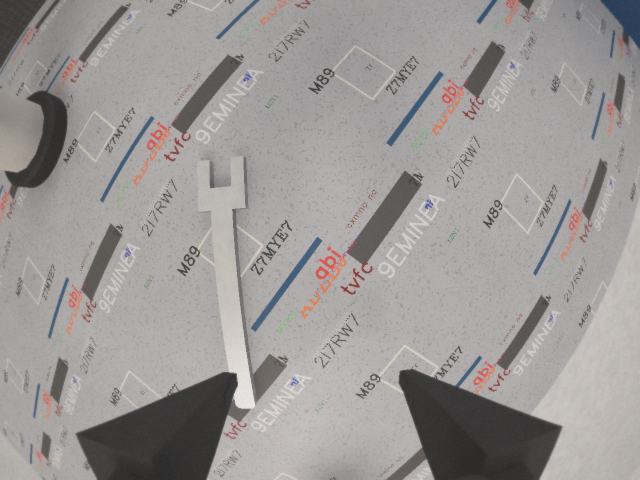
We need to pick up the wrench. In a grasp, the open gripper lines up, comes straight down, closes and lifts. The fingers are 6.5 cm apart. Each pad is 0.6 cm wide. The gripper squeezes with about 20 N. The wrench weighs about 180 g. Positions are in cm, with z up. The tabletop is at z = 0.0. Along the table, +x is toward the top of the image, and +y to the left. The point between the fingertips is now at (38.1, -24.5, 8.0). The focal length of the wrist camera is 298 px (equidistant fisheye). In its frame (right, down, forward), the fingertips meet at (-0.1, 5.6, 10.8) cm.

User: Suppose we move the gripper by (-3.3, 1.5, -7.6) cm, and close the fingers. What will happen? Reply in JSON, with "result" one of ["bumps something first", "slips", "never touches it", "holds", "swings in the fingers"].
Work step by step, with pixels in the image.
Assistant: Open fingertips: (248, 366) and (344, 367)
Their height above the table: 0.4 cm
Way in: a finger hits the wrench at (246, 373).
Answer: {"result": "bumps something first"}

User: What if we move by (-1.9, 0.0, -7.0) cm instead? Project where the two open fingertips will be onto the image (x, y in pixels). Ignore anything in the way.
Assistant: (266, 354) and (368, 352)

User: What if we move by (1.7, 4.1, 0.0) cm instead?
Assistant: (145, 333) and (296, 342)
